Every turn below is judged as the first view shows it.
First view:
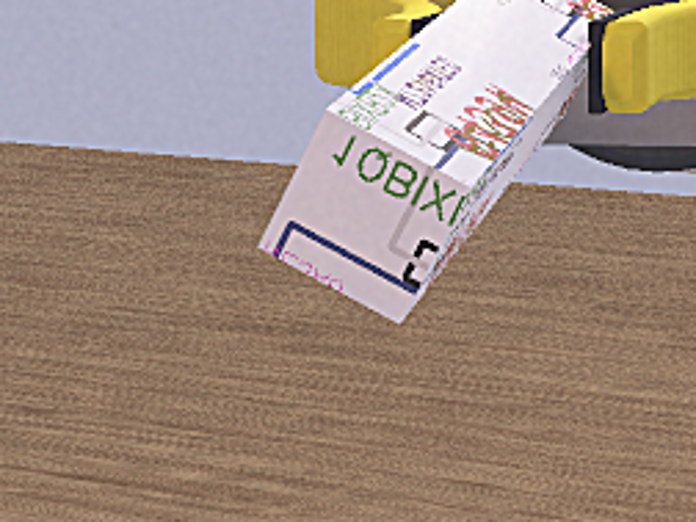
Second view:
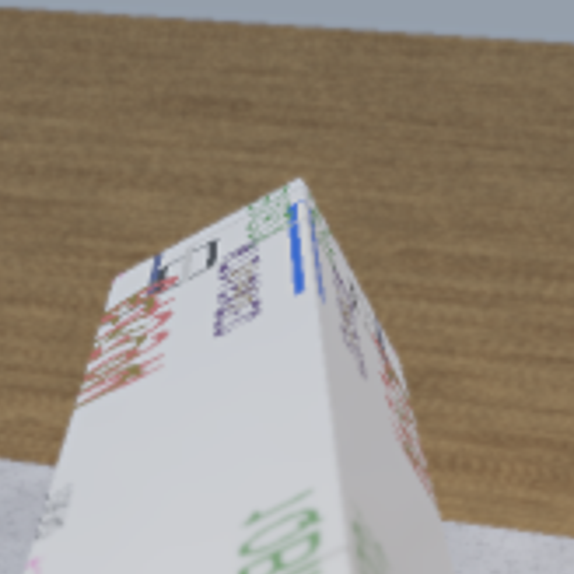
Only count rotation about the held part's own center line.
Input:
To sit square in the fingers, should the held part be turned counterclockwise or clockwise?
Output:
Counterclockwise
